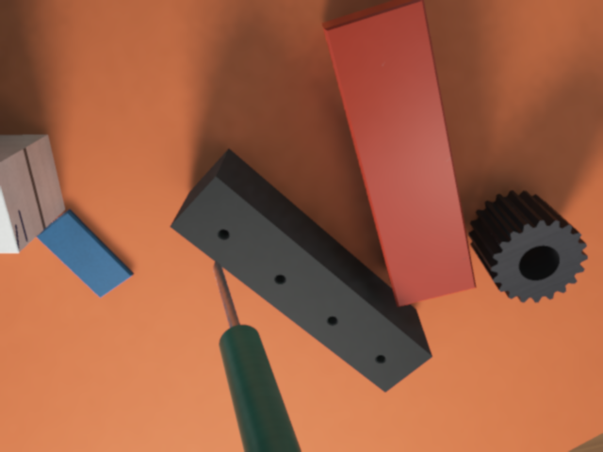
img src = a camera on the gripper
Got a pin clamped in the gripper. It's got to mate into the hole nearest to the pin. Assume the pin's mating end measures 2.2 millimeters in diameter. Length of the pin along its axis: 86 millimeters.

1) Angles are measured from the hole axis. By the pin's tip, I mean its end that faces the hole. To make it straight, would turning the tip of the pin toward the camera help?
Yes
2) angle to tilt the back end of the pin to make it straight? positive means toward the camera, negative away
-6.1°
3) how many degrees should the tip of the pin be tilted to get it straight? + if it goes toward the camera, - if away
+6.1°
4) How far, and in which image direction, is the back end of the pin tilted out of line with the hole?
15.8° to the right
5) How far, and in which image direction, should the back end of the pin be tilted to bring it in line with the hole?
15.8° to the left
